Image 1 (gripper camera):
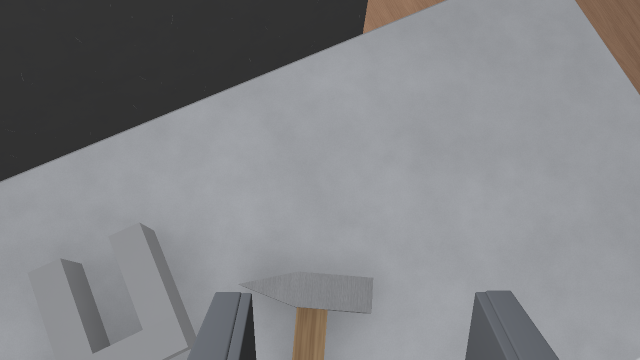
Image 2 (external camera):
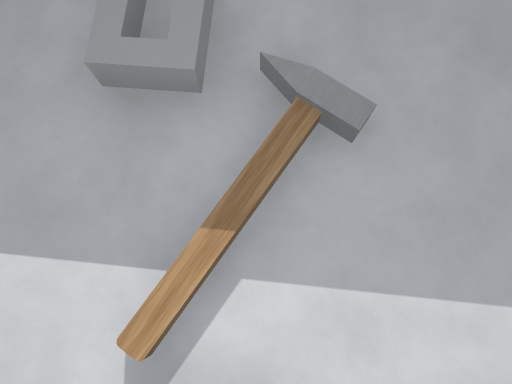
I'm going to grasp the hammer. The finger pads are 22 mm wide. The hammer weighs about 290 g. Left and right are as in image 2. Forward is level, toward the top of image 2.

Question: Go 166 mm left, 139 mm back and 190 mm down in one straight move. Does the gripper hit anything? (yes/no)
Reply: no
